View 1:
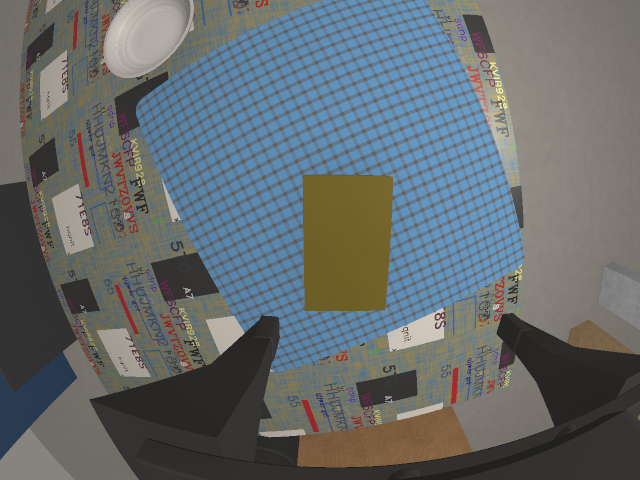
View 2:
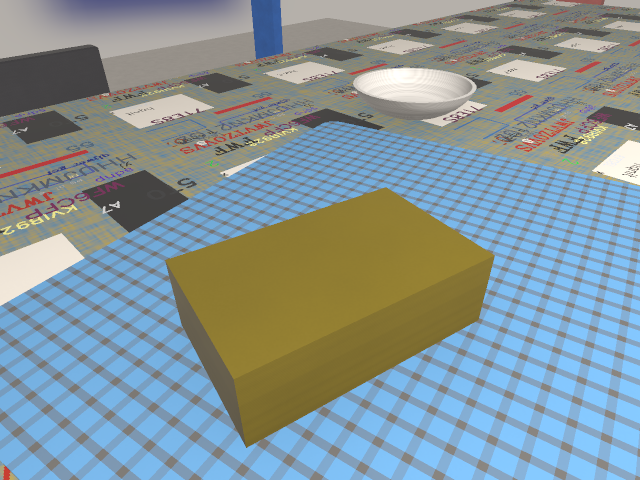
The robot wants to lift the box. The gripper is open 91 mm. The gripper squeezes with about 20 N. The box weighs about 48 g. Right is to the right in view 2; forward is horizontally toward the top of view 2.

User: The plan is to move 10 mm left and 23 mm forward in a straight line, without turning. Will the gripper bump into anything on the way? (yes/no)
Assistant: no
